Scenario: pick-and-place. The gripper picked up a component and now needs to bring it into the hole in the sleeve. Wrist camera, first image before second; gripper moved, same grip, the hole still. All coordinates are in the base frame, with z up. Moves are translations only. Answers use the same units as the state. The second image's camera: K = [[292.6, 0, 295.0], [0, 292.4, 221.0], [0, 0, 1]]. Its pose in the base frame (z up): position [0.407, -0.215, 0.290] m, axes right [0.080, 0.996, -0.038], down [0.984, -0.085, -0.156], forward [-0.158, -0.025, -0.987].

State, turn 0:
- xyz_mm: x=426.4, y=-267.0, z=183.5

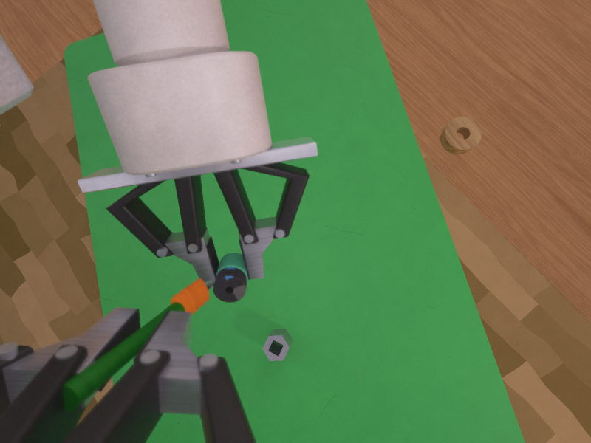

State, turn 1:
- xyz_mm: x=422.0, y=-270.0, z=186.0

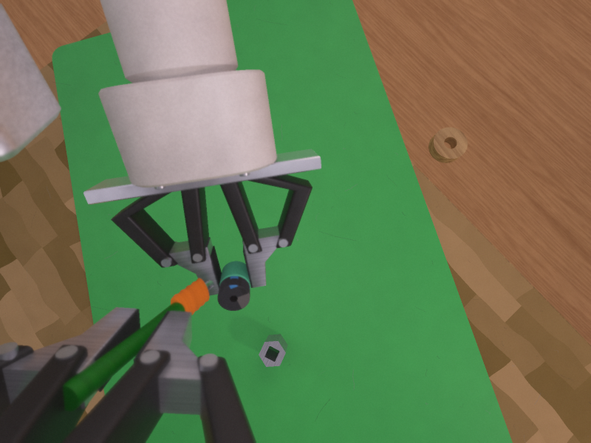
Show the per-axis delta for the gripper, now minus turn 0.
x=-4.4, y=-3.0, z=2.5
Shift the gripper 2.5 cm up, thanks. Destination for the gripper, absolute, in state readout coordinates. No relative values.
x=422.0, y=-270.0, z=211.0
